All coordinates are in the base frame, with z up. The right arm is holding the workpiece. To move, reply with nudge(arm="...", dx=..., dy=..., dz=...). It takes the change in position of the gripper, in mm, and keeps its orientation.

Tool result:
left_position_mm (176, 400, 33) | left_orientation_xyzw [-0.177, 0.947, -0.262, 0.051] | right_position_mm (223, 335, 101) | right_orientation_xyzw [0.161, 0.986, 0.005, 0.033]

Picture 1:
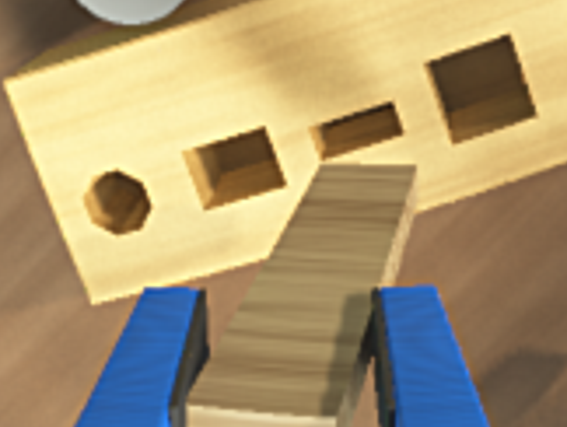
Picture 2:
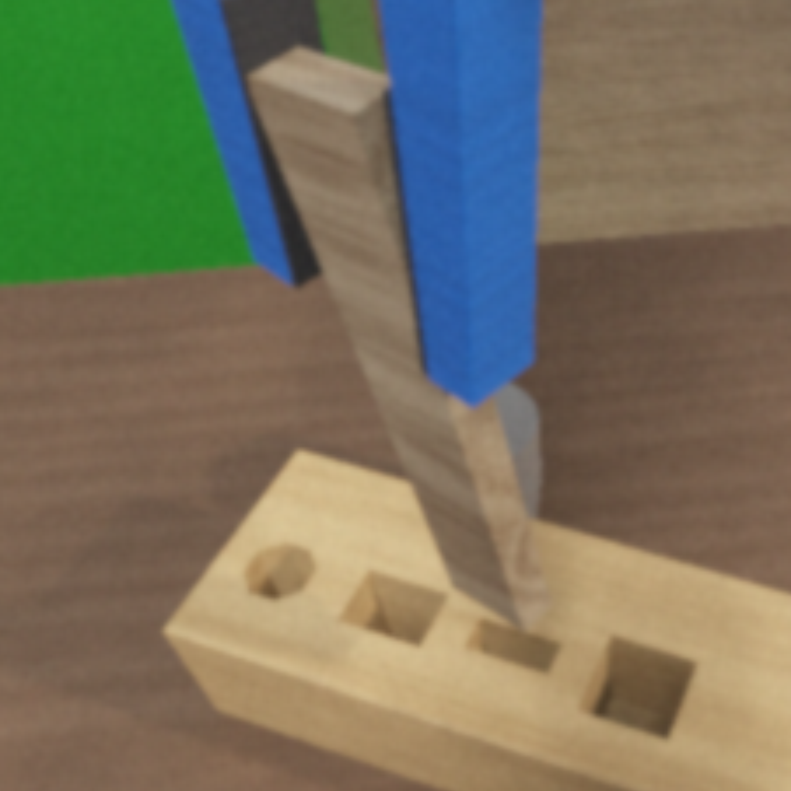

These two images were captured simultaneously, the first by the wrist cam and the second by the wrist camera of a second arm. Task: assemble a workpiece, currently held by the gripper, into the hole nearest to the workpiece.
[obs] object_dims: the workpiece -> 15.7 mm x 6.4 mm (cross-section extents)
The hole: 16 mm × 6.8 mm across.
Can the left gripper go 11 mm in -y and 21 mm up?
nudge(arm="left", dx=0, dy=-11, dz=21)
